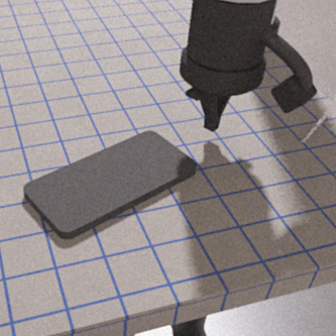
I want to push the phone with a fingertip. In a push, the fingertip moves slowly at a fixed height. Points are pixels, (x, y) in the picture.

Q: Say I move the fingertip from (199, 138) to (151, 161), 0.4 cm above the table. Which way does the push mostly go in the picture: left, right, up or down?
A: left

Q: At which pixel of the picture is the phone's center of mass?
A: (112, 179)

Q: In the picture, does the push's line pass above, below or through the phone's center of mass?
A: Through it

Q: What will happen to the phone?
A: It slides along with almost no turn.
